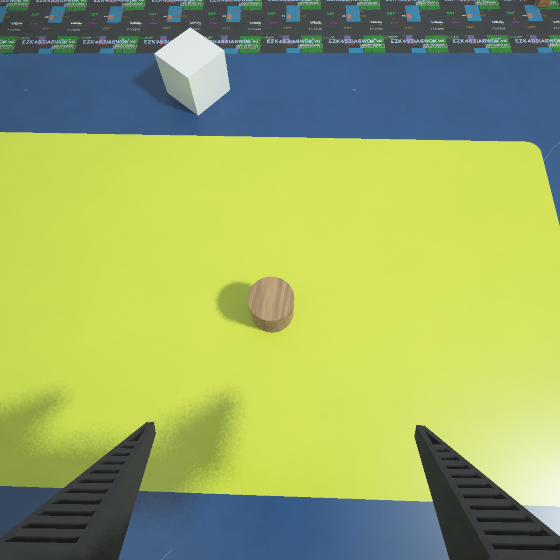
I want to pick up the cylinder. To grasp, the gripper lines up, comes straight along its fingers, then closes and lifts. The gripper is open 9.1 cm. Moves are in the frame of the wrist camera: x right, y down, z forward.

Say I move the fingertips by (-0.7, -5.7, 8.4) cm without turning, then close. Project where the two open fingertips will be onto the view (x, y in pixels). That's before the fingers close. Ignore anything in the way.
(189, 271) and (353, 272)

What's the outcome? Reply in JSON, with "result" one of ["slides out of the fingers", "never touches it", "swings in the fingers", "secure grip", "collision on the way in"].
{"result": "never touches it"}

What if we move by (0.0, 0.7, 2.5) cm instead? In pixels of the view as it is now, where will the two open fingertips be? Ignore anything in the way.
(173, 422) and (394, 425)
